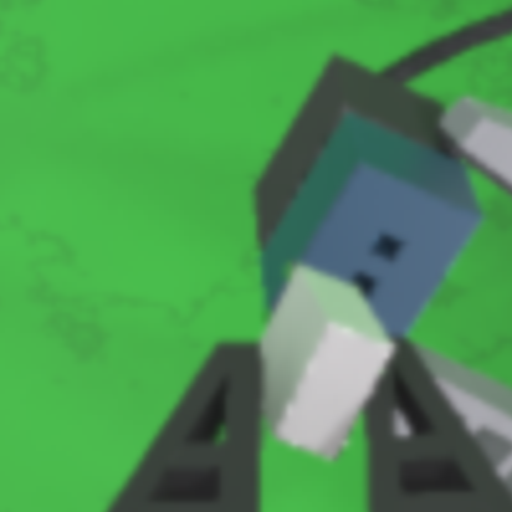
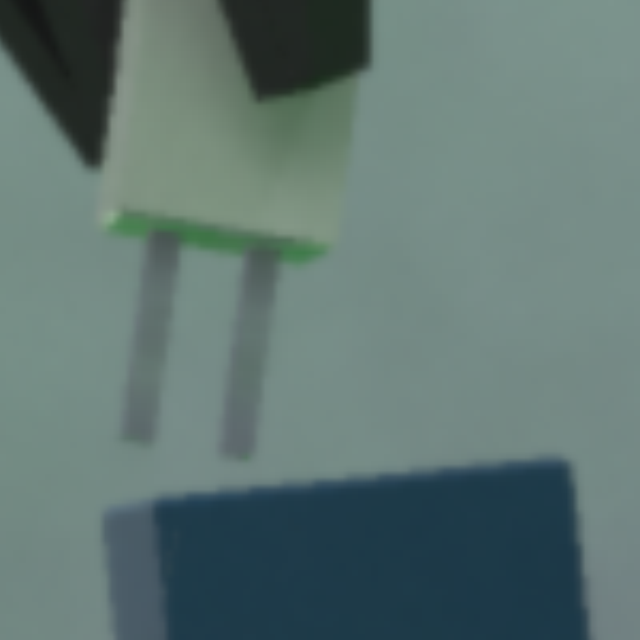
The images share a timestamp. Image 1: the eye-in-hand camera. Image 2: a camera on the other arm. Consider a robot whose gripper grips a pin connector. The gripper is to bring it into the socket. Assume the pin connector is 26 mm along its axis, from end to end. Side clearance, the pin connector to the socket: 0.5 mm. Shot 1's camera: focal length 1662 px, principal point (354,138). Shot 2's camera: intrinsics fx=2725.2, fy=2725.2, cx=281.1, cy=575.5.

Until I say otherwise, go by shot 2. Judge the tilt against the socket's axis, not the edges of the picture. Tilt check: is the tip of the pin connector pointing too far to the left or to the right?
left

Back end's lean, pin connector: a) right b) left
a

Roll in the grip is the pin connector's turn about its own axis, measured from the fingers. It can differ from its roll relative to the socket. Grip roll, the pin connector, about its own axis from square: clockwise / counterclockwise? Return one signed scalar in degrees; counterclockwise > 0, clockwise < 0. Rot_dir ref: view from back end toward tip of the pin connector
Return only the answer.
-28

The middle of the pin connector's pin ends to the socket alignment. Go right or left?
Right

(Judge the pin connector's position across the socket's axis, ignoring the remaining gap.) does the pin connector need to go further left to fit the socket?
no

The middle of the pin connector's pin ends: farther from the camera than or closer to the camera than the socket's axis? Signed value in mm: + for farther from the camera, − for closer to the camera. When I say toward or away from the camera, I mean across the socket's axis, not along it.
7

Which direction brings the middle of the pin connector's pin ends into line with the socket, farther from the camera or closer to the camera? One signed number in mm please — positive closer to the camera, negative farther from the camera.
7

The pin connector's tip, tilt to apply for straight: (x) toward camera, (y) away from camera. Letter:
y

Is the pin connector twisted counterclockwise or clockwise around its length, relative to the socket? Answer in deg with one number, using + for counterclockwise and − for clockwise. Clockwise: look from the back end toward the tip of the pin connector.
1
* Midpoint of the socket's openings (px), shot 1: (374,268)
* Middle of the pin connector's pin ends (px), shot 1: (281,290)
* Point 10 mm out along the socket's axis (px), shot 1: (386,323)
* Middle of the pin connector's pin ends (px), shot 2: (186,449)
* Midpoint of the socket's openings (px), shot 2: (327,482)
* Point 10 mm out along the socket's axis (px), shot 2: (305,272)
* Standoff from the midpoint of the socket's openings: 3 mm
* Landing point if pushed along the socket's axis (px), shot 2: (191,499)
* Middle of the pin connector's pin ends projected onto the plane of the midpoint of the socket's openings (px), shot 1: (280,276)

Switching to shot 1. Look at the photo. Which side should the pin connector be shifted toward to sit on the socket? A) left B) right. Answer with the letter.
B

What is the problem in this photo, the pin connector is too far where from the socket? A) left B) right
A
